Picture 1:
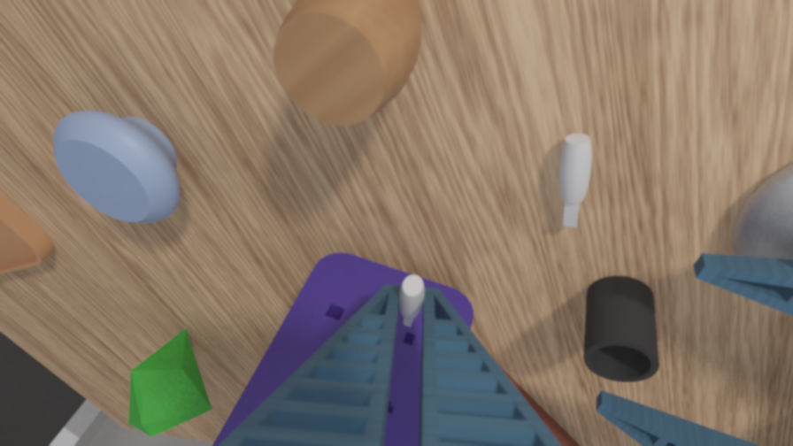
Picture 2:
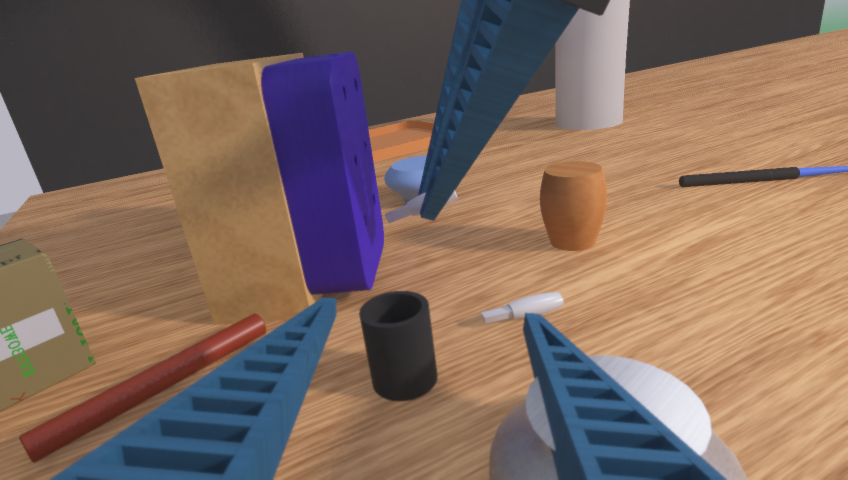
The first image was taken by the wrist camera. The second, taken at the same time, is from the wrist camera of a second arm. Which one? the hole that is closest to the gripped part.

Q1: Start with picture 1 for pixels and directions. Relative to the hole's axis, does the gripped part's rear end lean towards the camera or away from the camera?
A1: Towards

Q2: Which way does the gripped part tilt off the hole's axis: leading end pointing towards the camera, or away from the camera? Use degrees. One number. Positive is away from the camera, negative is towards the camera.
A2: 16.3

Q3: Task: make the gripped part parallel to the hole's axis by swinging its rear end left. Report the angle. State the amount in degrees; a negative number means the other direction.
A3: -2.7

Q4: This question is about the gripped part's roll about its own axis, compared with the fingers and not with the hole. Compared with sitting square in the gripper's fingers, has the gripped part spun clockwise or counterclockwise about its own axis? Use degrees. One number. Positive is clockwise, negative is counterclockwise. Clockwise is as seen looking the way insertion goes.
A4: 14.8

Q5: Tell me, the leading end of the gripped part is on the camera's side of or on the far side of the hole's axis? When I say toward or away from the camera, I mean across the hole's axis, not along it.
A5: Far side

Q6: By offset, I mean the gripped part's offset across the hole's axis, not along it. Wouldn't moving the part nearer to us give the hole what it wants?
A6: Yes

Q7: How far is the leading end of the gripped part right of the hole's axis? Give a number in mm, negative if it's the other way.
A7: -2

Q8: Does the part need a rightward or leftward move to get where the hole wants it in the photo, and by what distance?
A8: Rightward, 2 mm
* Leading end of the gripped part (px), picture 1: x=408, y=320
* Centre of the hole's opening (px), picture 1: x=409, y=338
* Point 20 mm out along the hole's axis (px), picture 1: x=419, y=305
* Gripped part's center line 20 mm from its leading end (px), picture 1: x=411, y=299
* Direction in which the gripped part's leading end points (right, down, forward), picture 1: [-0.01, 0.48, 0.87]
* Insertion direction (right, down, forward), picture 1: [-0.13, 0.69, 0.71]
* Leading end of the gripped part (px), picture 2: x=387, y=218
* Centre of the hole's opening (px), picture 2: x=365, y=220
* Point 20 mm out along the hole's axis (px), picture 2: x=412, y=216
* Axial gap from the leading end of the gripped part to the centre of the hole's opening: 9 mm
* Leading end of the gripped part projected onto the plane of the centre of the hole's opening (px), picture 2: x=366, y=220
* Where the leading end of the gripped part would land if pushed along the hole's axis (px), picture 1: x=405, y=334

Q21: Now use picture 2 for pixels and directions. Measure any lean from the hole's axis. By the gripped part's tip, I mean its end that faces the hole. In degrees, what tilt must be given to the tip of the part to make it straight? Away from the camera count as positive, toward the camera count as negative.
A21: -4.0°

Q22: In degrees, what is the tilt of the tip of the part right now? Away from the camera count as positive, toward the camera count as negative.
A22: +4.0°
